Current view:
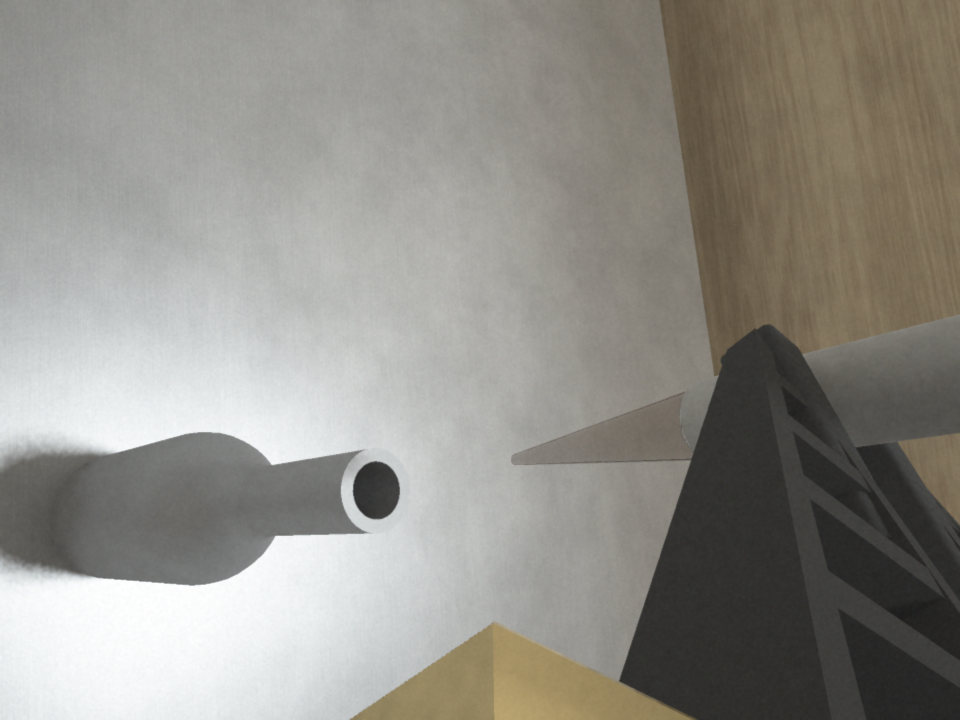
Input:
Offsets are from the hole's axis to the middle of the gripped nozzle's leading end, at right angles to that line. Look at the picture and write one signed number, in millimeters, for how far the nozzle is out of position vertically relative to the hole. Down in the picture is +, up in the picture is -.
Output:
-3 mm

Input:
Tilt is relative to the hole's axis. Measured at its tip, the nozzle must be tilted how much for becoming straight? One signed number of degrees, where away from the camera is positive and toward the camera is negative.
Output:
-10°

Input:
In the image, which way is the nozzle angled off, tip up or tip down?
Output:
Tip down

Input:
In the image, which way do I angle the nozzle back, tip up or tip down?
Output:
Tip up

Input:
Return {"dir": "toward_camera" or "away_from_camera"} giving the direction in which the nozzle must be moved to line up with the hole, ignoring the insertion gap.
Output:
{"dir": "toward_camera"}

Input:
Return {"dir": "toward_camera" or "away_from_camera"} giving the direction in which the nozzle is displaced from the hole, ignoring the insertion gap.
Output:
{"dir": "away_from_camera"}

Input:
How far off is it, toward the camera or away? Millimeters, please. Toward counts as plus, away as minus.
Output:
-8 mm
